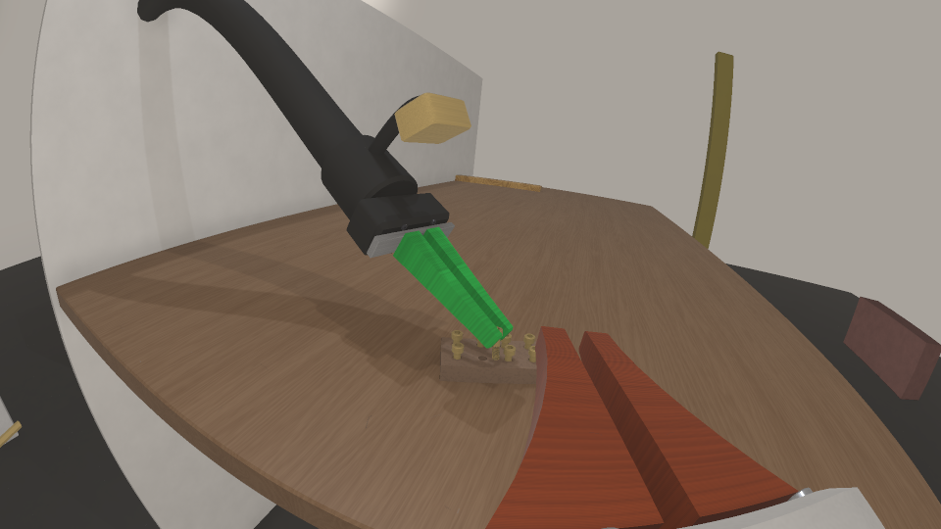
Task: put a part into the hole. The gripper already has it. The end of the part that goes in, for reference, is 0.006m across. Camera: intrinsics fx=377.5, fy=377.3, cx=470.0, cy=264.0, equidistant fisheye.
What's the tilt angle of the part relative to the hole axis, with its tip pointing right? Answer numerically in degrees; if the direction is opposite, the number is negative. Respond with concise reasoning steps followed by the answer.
Tip at [495, 358]
10 mm back along its center line: [496, 346]
If it were straight, that would be at [497, 347]
The difference has a component of 1.5 px left
At about 1.35 px/mm, that's 1.5 / 1.35 = 1.1 mm
Its rear end leans asin(1.1 / 10) = 6° that way, so its tip points right
Answer: 6
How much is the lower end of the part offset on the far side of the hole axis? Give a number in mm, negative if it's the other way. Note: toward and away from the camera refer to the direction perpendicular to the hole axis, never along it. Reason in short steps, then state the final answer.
Tip at [495, 358], hole at [482, 358]
Gap along the axis ≈ 5.1 mm
Pushed straight in, it lands at [495, 364]
Its miss has a component of 4.0 px towards the camera
Scale that way ≈ 0.69 px/mm
Offset = 4.0 / 0.69 = 5.8 mm
Answer: -5.8
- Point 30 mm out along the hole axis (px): [487, 324]
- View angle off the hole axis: 58°
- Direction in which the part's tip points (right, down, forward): [0.01, 0.97, 0.24]
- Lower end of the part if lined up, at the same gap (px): [483, 352]
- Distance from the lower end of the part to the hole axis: 11.5 mm
